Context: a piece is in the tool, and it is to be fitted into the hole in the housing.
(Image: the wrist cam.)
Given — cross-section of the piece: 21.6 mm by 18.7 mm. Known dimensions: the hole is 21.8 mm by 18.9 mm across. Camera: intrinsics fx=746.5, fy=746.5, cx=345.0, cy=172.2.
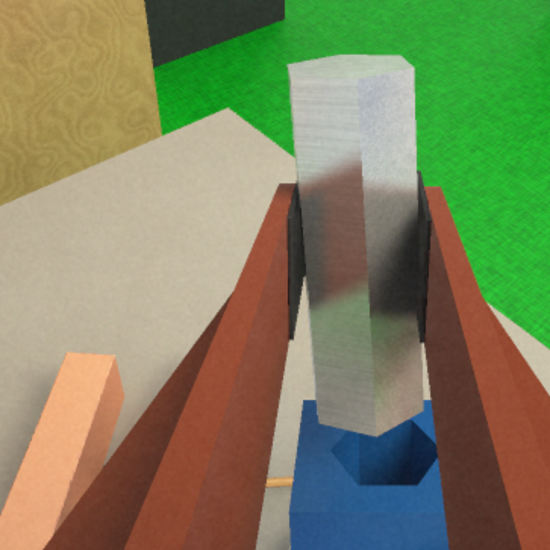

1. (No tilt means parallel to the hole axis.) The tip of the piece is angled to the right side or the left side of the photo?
It is angled to the right side.
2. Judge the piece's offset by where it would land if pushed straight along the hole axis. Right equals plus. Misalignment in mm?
-3.5 mm
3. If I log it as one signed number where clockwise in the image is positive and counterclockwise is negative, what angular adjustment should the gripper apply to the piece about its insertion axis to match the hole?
-22°
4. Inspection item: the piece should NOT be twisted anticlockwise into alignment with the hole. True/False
False
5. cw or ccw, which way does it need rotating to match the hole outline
ccw
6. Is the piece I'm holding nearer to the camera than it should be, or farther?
It's nearer than it should be.
